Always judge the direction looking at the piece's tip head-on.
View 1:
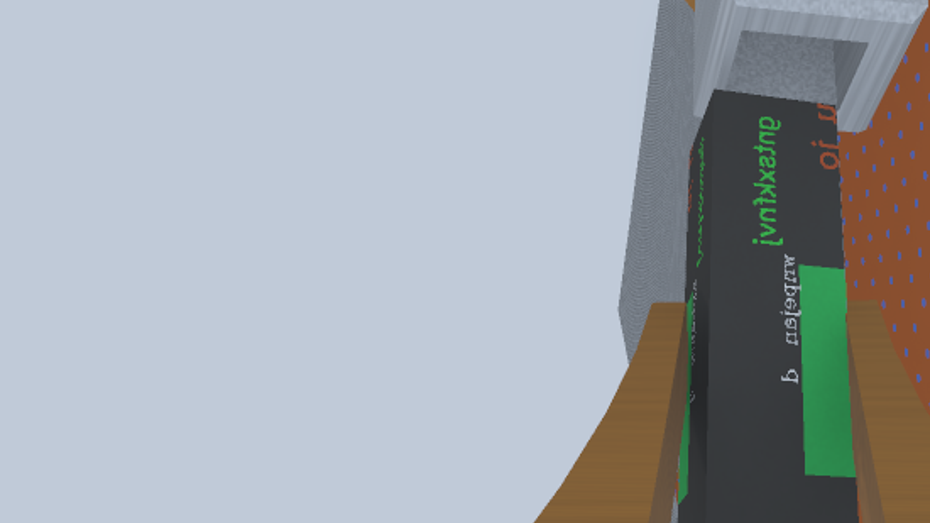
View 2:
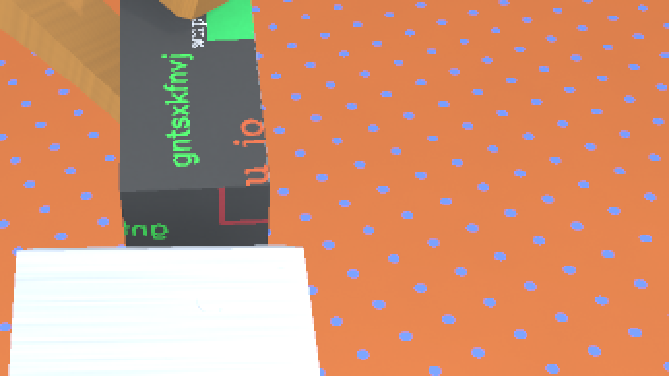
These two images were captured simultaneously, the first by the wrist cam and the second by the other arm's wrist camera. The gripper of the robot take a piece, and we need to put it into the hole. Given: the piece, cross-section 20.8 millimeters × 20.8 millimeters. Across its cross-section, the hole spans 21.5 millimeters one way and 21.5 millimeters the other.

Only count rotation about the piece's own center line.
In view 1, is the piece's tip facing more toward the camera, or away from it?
away

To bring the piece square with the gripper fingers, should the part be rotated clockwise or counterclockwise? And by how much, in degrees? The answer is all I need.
15 deg clockwise

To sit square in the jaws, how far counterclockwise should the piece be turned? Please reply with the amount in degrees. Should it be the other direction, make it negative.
-15
